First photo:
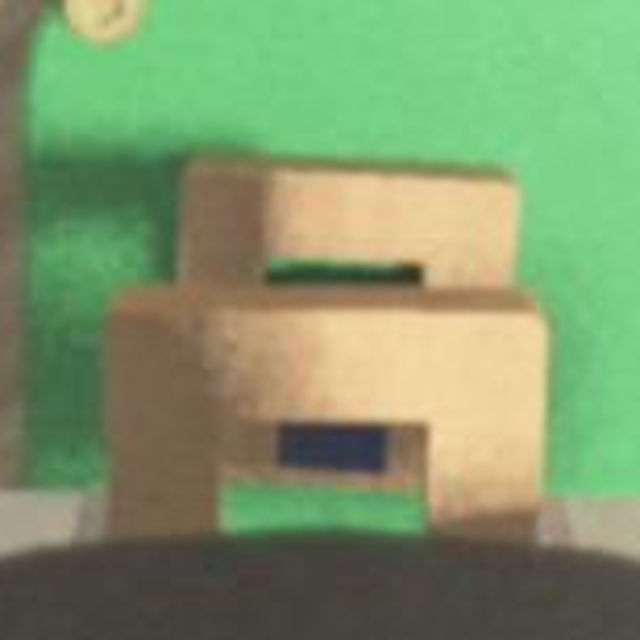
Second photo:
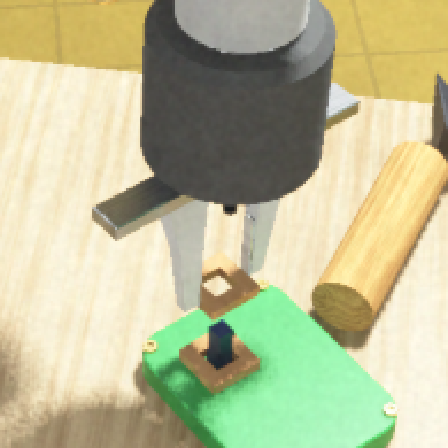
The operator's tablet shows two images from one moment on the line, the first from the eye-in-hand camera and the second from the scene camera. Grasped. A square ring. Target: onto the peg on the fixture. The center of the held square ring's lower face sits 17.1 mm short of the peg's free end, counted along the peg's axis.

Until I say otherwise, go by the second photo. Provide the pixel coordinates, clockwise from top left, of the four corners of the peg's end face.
[208, 326], [222, 318], [234, 330], [219, 338]
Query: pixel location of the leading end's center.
[216, 290]
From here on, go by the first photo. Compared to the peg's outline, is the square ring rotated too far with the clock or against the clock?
against
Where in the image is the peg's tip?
[333, 420]
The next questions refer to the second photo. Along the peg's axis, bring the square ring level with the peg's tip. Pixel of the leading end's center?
[215, 322]
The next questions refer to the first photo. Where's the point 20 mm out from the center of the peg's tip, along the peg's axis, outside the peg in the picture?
[319, 570]
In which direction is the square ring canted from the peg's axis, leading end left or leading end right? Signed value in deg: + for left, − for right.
2
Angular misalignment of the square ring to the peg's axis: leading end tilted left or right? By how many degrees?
2° left
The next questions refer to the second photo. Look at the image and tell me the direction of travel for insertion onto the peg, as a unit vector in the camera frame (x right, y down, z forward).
[0.02, 0.73, 0.69]
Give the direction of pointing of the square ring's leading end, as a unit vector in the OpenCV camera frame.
[0.00, 0.75, 0.66]
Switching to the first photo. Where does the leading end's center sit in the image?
[322, 484]
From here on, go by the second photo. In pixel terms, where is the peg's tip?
[221, 328]
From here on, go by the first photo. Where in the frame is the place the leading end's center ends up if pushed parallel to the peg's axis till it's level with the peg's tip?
[334, 365]
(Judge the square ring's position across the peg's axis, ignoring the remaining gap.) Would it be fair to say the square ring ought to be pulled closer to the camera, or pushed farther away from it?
pushed
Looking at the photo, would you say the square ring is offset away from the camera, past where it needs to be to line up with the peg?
No
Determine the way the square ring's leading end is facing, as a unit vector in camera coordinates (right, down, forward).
[0.02, -0.35, 0.94]
